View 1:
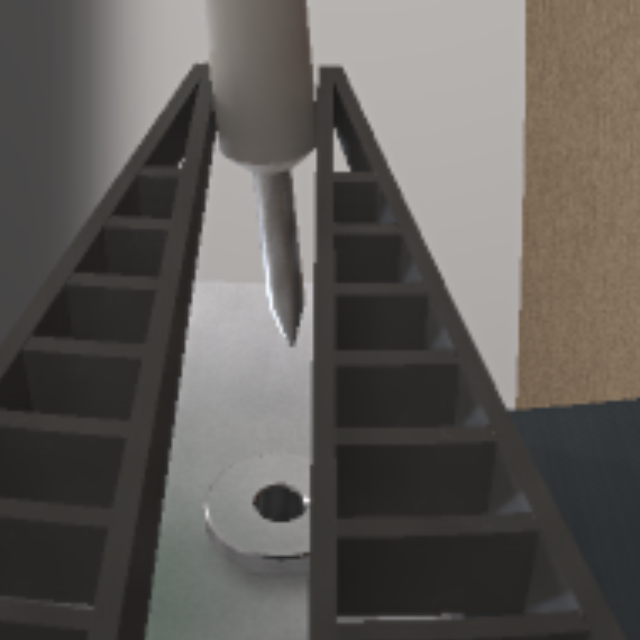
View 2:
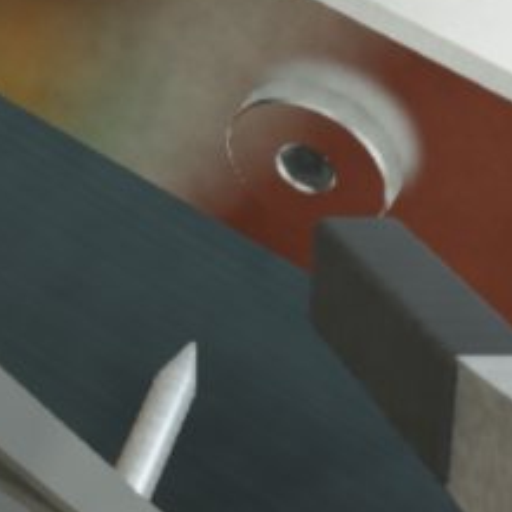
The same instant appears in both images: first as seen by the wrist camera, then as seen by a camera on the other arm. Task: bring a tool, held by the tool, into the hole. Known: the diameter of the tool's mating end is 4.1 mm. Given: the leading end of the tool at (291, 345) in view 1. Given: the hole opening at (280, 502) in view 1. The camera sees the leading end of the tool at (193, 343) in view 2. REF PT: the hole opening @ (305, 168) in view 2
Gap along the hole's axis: 27.8 mm
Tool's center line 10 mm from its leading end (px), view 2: (163, 411)

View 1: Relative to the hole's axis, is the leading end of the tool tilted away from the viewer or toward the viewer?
Toward

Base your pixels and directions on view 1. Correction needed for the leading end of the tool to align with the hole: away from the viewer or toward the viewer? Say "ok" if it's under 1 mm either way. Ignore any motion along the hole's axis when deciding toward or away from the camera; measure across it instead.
ok
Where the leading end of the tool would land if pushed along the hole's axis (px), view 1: (294, 500)
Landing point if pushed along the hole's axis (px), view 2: (304, 180)
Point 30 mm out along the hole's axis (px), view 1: (276, 334)

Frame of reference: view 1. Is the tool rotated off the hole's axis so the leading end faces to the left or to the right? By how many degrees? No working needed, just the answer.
Right, 5°

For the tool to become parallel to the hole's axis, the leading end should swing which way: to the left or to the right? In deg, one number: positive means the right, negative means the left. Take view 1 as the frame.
-5
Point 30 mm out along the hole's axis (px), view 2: (184, 346)

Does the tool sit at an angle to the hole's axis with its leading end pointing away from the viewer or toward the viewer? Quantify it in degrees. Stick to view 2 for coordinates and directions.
Away, 6°

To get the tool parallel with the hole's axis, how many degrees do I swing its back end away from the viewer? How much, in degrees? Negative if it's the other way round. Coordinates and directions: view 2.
6
